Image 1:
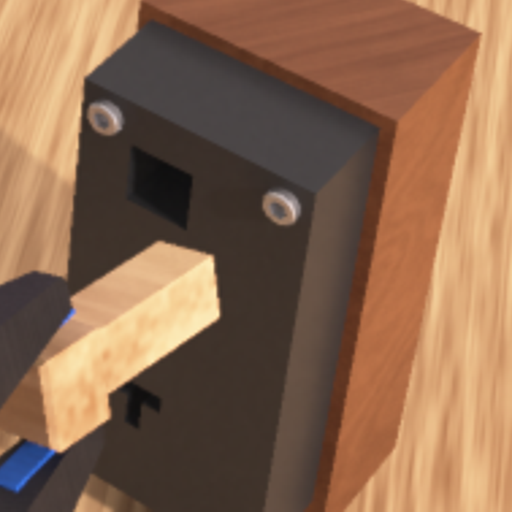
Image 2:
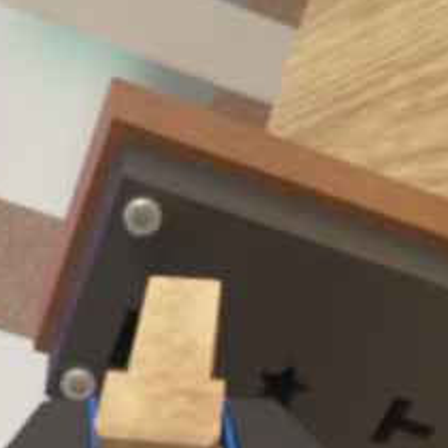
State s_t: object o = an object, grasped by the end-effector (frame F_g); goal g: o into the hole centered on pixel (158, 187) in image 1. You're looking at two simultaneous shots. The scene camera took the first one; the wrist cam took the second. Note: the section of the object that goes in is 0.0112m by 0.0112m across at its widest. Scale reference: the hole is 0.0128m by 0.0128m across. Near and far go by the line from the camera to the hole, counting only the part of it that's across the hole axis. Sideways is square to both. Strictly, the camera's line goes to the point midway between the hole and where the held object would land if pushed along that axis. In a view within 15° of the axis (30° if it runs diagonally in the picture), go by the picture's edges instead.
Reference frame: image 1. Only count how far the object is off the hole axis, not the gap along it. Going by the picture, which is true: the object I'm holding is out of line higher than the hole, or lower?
lower
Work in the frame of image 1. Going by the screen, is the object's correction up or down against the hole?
The correction is up on the screen.
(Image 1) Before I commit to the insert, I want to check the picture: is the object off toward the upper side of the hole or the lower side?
It's off toward the lower side in the picture.
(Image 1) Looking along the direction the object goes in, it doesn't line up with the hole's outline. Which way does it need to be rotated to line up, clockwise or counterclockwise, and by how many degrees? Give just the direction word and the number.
clockwise 19
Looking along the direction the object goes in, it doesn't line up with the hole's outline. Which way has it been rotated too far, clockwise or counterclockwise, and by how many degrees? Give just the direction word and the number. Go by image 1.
counterclockwise 19
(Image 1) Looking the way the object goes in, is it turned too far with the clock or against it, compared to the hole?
Against it
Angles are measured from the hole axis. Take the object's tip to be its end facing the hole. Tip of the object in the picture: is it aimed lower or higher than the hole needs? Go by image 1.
lower
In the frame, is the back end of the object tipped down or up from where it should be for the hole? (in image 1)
up
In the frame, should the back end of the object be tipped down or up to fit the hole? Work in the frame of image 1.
down
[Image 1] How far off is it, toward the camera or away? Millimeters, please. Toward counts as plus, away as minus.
+8 mm
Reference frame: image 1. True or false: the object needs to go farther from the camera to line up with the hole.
True
